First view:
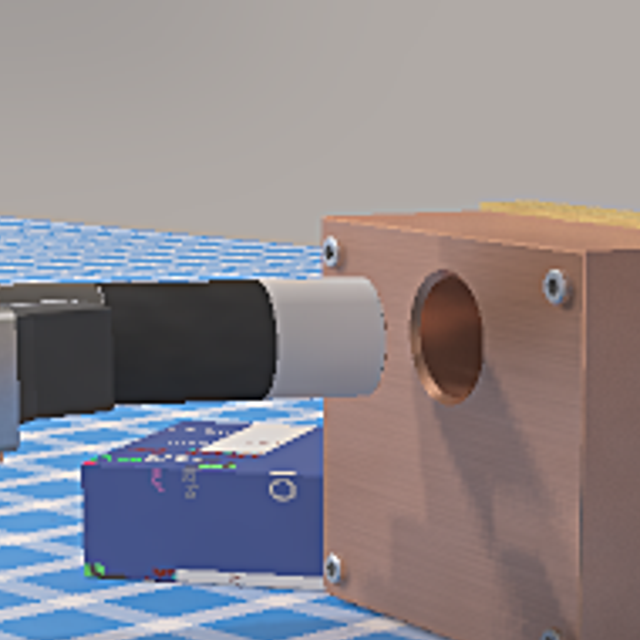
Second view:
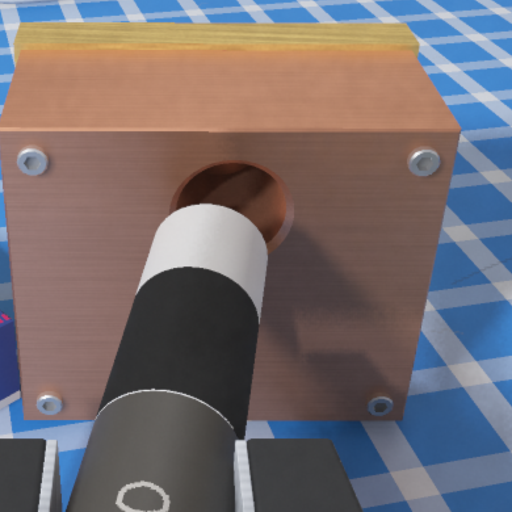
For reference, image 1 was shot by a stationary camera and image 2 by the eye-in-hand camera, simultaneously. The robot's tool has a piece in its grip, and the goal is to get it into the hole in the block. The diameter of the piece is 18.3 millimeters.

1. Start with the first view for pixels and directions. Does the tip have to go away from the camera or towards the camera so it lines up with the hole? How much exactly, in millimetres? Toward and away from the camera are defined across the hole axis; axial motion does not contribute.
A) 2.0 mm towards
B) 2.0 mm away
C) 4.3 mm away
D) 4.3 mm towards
D
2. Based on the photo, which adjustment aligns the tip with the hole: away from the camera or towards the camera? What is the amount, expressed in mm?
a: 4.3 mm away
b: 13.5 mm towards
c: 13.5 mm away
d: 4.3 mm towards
d
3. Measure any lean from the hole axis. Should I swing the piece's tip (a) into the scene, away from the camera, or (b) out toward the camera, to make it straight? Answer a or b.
a
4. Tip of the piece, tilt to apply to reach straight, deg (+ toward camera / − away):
-10°
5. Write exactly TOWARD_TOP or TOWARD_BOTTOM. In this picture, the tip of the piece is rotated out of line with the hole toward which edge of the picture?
TOWARD_BOTTOM
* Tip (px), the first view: x=366, y=336
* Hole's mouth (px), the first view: x=446, y=337
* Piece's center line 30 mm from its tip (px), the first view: x=177, y=342
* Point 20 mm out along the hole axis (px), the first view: x=335, y=345
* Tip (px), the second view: x=209, y=252
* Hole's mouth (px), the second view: x=231, y=214
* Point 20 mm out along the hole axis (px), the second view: x=241, y=285
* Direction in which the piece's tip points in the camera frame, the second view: [0.19, -0.50, 0.84]
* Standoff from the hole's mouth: 11.9 mm
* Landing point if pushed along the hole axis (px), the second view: x=205, y=212
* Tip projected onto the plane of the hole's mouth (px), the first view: x=430, y=332
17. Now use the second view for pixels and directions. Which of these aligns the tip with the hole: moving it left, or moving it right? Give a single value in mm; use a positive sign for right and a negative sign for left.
4.3
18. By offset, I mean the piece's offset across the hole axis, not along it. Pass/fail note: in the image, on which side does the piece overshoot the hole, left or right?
Left
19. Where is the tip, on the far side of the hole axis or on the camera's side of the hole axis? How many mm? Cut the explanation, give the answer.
Camera's side, 1.0 mm
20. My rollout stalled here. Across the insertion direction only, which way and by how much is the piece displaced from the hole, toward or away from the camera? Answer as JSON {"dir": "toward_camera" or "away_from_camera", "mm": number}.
{"dir": "toward_camera", "mm": 1.0}
